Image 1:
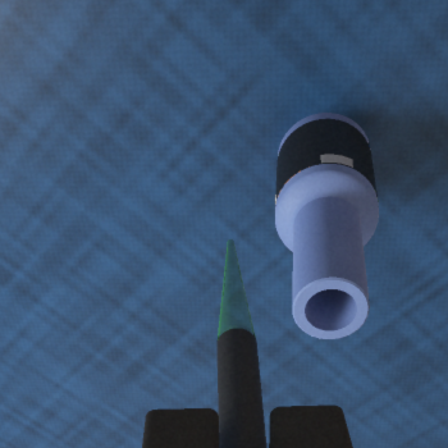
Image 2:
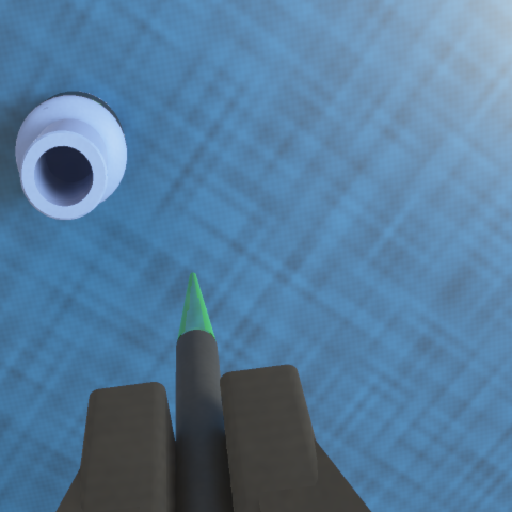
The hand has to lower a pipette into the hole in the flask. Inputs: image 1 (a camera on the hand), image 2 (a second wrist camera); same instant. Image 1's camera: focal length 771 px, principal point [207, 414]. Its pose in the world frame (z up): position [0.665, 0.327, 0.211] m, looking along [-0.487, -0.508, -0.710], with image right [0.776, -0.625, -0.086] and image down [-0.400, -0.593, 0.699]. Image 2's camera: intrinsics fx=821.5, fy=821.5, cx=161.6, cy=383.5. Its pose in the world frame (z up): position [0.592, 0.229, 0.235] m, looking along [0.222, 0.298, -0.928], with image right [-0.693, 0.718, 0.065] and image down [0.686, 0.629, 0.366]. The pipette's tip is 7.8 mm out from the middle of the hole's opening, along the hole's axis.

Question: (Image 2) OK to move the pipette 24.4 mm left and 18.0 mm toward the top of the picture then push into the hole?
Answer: Not yet. Tilt the pipette's back end 5° right and 5° toward the top of the picture, pivoting on its tip. Then make that move, and guide it straight in.
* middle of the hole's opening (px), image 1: [330, 310]
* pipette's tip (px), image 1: [230, 242]
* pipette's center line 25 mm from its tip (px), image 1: [234, 311]
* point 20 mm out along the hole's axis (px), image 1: [333, 370]
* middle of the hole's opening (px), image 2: [63, 176]
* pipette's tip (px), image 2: [192, 275]
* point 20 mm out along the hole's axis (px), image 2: [58, 191]
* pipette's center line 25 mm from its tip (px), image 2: [195, 324]
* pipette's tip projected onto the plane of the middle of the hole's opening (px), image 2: [188, 266]
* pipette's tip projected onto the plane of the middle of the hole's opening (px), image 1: [233, 221]
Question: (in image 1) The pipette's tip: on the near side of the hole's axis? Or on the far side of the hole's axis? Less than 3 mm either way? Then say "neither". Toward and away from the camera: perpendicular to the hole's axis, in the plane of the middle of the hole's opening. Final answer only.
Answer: near side
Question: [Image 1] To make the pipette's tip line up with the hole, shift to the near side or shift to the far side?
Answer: far side
